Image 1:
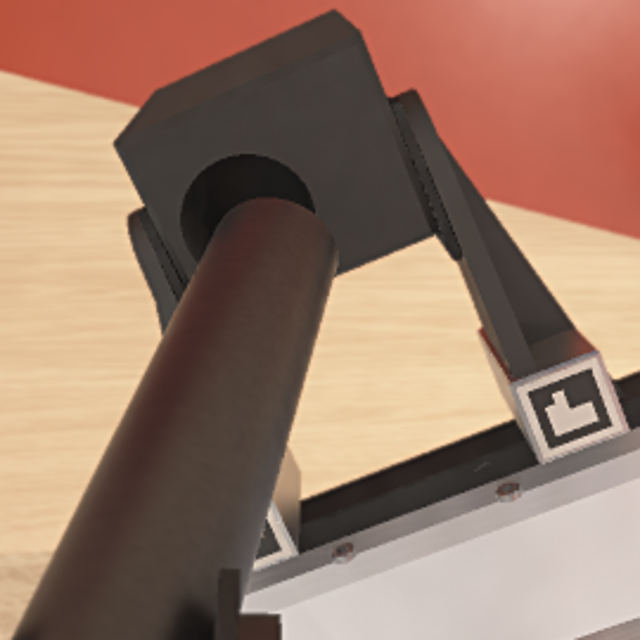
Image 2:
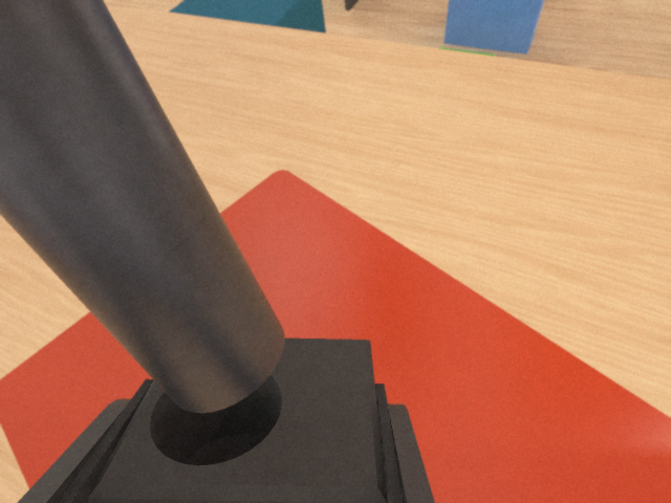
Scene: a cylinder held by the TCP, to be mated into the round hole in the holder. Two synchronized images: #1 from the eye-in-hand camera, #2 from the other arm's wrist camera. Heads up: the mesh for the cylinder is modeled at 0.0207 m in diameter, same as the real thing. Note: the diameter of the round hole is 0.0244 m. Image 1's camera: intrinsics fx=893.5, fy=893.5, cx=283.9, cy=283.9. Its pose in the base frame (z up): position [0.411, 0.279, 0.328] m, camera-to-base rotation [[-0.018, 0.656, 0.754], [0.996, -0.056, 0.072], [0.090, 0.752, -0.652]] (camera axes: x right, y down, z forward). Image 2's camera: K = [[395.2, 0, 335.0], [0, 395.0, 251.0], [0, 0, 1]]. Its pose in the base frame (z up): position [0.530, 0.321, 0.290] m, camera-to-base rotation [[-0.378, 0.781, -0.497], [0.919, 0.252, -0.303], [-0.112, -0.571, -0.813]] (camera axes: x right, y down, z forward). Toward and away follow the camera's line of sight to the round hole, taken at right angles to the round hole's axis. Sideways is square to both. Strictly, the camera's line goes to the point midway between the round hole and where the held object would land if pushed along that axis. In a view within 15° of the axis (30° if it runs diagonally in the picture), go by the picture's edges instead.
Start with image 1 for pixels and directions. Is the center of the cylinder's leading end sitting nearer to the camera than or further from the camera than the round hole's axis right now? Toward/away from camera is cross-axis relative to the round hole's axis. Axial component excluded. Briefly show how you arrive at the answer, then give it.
Image 1: tip at [275, 252], round hole at [248, 221]
Image 2: tip at [227, 355], round hole at [218, 406]
Let g be the gap along the axis, d the offset away from image 1's camera, and s the offset to the right in image 1
s ≈ 4.8 mm
In image 1 it looks 4.8 mm out along the axis: 0.28 g + 0.96 d - 0.05 s = 4.8
In image 2 it looks 7.5 mm out along the axis: 0.69 g - 0.49 d - 0.54 s = 7.5
Solving: g = 15.2 mm, d = 0.8 mm
Answer: further

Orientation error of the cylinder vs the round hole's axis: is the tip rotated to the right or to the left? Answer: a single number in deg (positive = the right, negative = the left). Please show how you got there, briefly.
Tip at [275, 252]
50 mm back along its center line: [186, 481]
If it were straight, that would be at [278, 395]
The difference has a component of 91.3 px to the left
At about 8.67 px/mm, that's 91.3 / 8.67 = 10.5 mm
Its tail end leans asin(10.5 / 50) = 12° that way, so its tip points to the right
Answer: 12

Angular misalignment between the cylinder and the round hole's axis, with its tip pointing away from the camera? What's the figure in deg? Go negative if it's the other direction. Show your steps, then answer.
Tip at [275, 252]
50 mm back along its center line: [186, 481]
If it were straight, that would be at [278, 395]
The difference has a component of 101.8 px further from the camera
At about 7.59 px/mm, that's 101.8 / 7.59 = 13.4 mm
Its tail end leans asin(13.4 / 50) = 16° that way, so its tip points nearer to the camera
Answer: -16
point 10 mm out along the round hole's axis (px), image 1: [247, 237]
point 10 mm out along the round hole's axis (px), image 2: [211, 367]
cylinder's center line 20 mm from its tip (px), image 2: [163, 266]
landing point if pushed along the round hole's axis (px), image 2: [235, 418]
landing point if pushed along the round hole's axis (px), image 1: [274, 225]
